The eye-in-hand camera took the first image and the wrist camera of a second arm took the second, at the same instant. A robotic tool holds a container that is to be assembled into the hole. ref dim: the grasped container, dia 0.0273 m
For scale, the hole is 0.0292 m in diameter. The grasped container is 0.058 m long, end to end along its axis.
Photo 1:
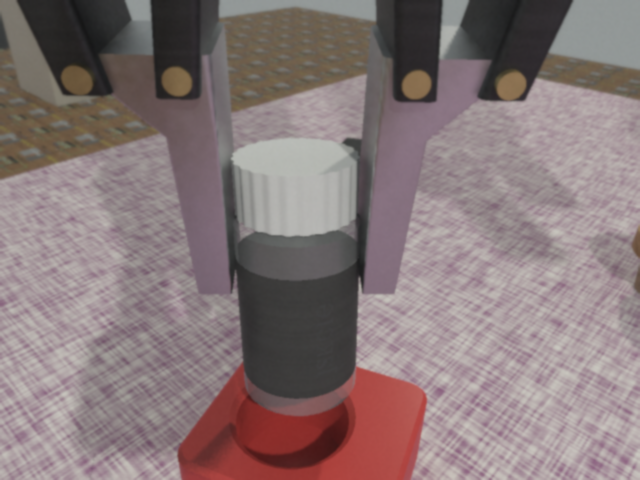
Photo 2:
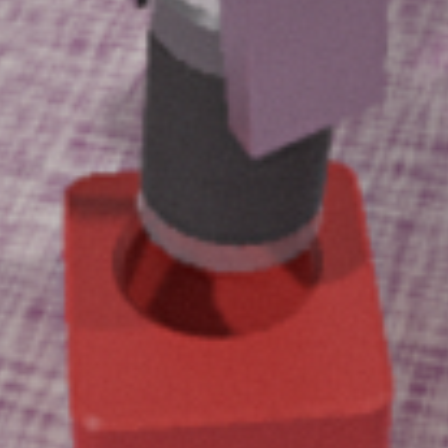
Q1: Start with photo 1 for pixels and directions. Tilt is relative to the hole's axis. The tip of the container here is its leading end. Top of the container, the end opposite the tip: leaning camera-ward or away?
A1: Away
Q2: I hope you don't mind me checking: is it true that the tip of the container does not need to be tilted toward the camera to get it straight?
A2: Yes
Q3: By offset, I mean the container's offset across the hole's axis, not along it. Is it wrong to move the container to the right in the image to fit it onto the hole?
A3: Yes
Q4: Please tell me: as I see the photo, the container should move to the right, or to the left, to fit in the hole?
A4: To the left
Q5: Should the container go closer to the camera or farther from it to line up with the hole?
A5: Closer
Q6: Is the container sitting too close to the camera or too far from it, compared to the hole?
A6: Too far
